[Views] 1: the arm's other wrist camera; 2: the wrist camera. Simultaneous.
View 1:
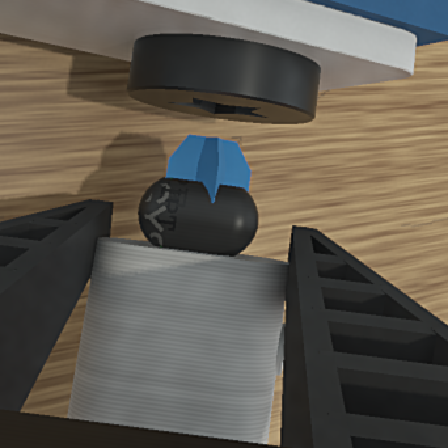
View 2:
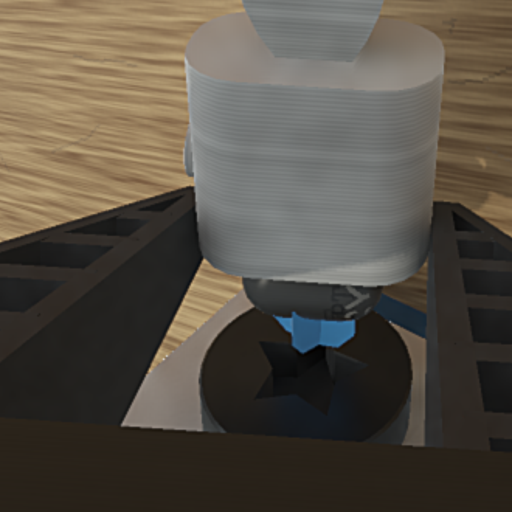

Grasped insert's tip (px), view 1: [211, 138]
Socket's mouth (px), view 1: [220, 108]
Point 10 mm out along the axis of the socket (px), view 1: [211, 171]
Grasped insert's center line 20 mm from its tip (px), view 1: [192, 265]
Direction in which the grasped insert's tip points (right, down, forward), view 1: [0.13, -0.98, 0.17]
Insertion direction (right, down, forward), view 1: [0.13, -0.98, 0.16]
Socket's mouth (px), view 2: [307, 367]
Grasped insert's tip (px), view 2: [315, 332]
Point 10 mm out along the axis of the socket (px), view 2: [306, 314]
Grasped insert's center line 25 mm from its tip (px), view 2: [316, 189]
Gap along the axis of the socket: 0.005 m
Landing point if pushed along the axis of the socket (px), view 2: [315, 356]
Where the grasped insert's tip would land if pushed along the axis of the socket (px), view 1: [215, 109]
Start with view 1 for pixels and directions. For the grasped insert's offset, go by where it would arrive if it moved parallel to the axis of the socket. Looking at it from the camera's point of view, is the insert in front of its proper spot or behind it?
behind
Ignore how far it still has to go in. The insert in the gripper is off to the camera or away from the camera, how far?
Away from the camera, 2 mm.
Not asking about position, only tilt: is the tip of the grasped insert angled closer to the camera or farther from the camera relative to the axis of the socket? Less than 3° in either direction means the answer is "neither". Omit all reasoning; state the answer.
neither
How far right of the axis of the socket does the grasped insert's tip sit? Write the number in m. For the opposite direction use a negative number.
-0.001
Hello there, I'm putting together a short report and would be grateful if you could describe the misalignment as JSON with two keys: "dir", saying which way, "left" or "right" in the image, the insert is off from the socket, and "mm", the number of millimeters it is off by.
{"dir": "left", "mm": 1}
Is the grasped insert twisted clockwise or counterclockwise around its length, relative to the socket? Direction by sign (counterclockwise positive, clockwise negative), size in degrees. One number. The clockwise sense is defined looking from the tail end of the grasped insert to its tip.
28
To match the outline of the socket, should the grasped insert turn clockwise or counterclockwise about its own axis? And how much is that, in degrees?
28° clockwise
